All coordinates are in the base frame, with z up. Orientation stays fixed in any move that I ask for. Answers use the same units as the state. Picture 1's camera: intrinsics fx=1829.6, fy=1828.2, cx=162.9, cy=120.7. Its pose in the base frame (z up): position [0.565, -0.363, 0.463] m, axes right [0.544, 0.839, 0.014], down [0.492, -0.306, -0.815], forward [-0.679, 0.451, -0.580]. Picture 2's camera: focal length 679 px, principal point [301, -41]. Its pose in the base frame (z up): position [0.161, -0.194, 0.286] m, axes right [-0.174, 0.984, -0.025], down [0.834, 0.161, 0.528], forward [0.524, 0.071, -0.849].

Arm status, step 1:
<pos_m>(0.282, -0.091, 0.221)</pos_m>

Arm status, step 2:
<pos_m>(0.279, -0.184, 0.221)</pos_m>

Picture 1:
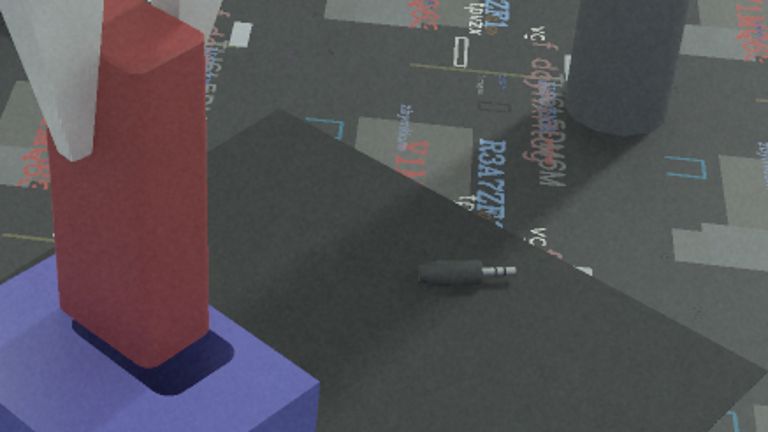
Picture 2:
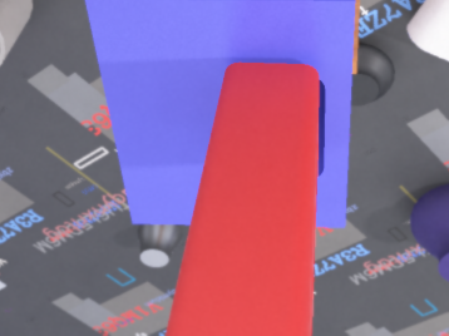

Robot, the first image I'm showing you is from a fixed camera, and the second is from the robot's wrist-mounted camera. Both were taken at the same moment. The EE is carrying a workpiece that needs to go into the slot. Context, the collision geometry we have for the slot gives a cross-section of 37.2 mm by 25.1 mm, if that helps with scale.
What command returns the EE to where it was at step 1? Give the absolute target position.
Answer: (0.282, -0.091, 0.221)
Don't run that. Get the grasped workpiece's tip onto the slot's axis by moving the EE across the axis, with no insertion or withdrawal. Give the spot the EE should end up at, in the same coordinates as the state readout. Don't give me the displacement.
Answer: (0.286, -0.183, 0.221)
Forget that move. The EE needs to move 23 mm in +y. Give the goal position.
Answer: (0.279, -0.161, 0.221)
